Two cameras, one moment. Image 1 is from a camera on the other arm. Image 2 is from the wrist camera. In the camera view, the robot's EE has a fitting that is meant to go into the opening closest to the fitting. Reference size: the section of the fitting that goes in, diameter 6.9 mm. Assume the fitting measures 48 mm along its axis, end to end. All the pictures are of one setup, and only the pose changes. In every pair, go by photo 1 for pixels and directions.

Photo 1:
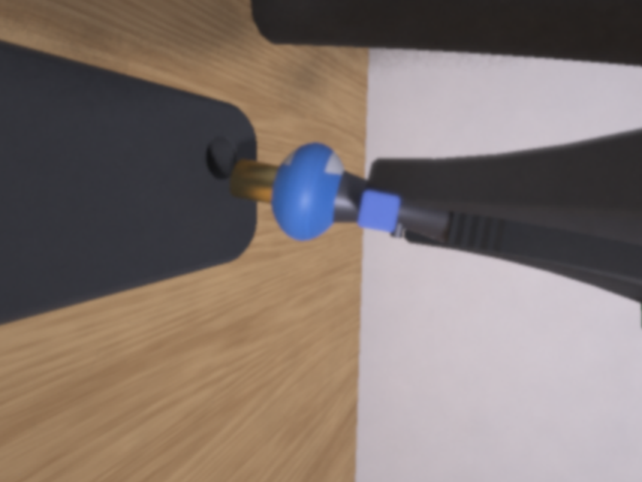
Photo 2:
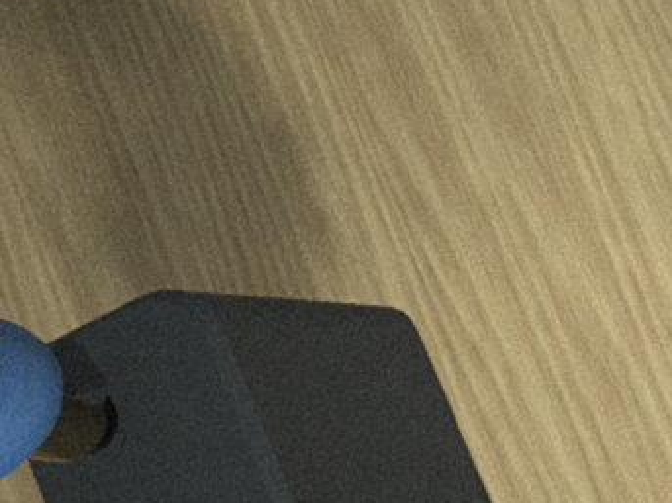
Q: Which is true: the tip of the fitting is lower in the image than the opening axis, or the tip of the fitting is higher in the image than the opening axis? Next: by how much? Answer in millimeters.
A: 3.5 mm lower
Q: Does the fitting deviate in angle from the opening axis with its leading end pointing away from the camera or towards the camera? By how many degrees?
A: 17° towards
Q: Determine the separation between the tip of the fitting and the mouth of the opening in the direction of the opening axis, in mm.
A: 4.5

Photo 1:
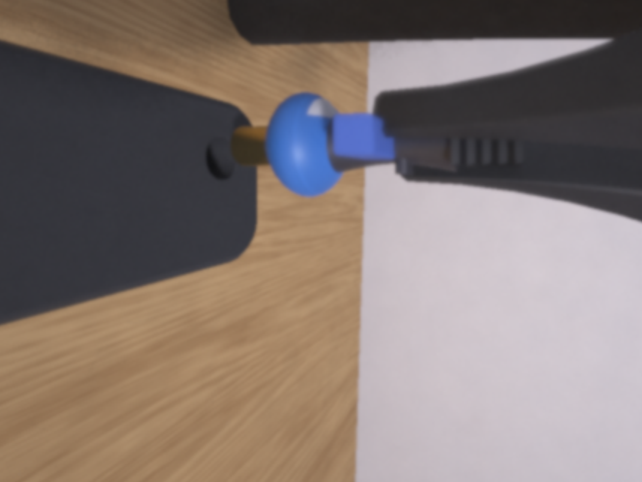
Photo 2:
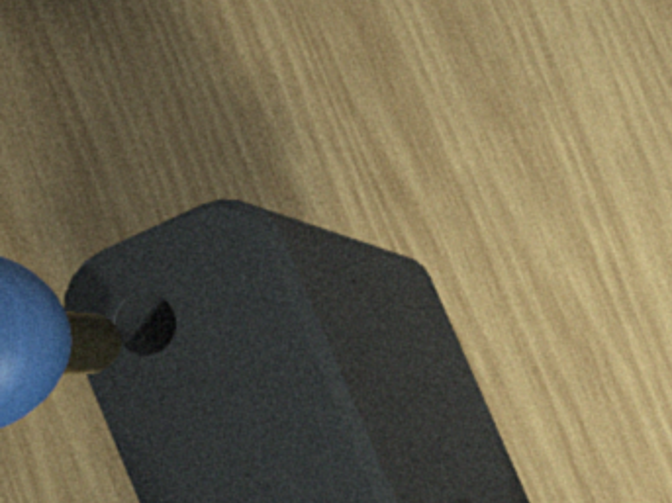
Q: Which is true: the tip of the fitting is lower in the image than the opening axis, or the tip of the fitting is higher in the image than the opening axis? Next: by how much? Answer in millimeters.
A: 2.0 mm higher
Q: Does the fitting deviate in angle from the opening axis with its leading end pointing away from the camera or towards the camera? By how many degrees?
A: 2° towards
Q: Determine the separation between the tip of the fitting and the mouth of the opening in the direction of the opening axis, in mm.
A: 5.4

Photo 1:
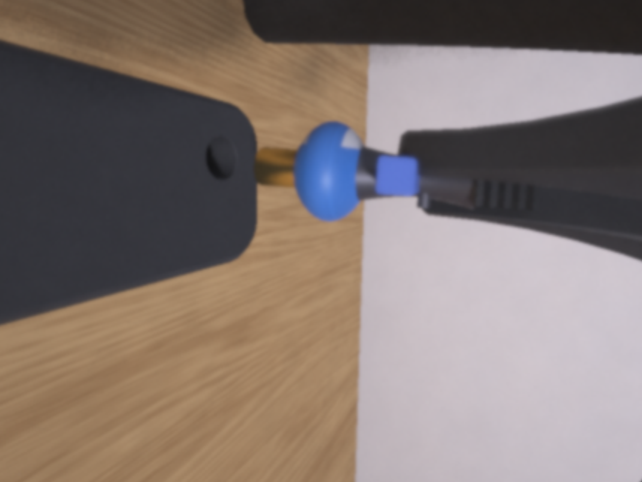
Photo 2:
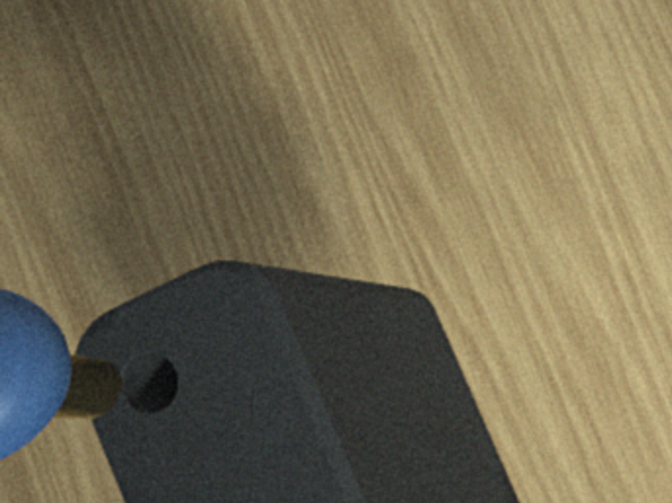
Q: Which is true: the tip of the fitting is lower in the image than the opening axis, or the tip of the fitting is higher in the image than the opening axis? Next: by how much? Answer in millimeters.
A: 1.5 mm lower
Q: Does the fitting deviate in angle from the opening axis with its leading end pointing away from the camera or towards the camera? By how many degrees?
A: 10° towards
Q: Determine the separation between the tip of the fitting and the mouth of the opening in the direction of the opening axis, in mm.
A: 8.3

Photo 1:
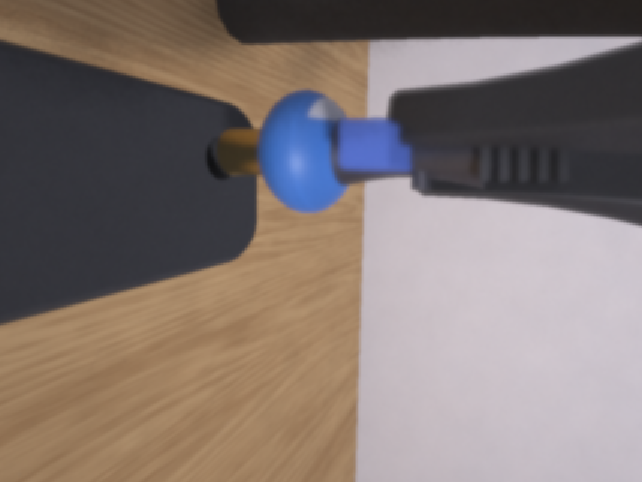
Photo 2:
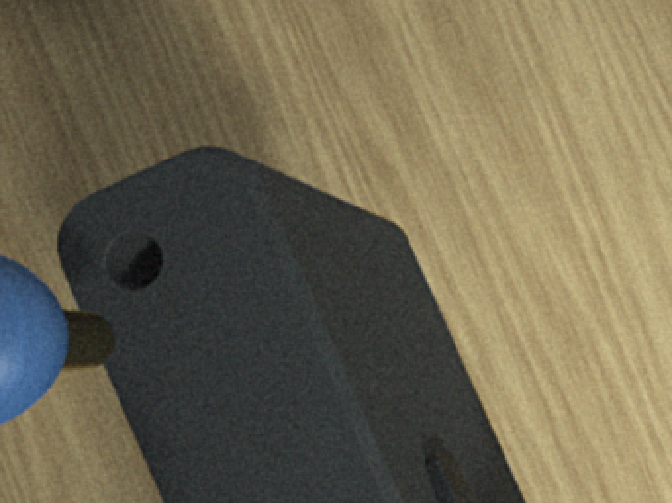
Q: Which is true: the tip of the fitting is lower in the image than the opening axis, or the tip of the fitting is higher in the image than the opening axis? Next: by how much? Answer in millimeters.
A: 1.0 mm higher
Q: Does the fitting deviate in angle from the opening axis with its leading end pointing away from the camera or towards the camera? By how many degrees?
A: 1° towards
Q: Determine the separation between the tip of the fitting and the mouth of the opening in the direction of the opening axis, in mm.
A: 10.8

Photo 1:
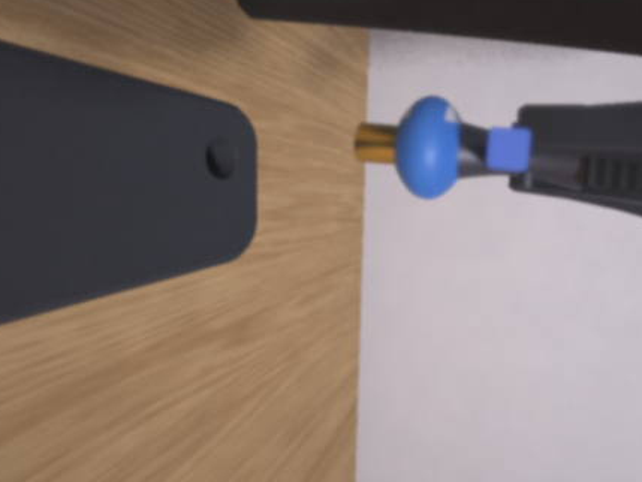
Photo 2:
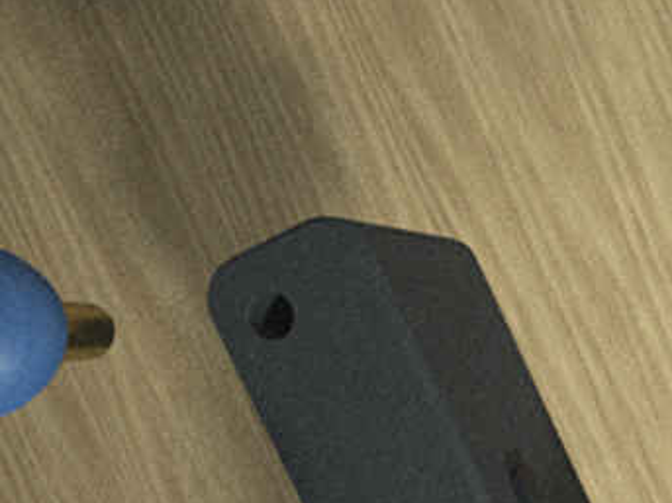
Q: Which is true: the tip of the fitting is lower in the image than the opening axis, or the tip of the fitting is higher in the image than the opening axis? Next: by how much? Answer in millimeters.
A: 2.5 mm higher
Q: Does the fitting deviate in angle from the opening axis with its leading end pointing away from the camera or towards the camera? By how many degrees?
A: 3° towards
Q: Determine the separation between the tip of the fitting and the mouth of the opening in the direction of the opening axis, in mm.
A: 25.9

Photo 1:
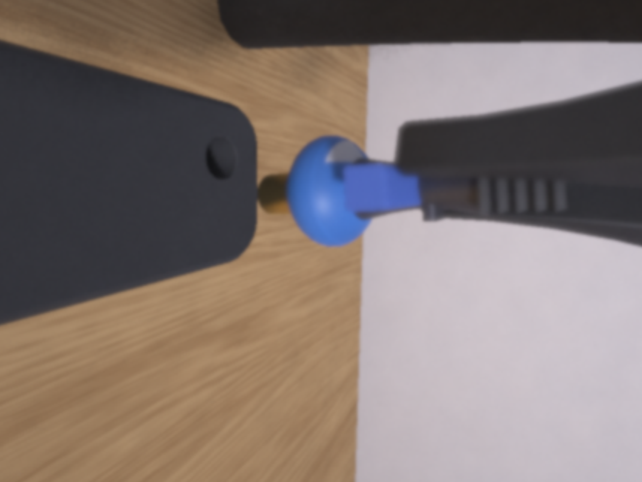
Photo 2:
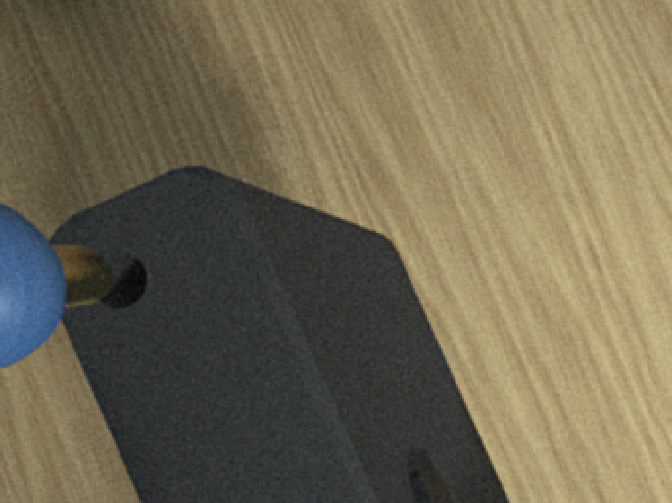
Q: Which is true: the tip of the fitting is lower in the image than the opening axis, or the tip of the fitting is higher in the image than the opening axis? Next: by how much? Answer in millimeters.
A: 6.3 mm lower
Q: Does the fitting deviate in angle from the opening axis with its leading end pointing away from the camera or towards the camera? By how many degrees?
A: 8° away
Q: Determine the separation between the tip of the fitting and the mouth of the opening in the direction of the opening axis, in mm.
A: 11.9
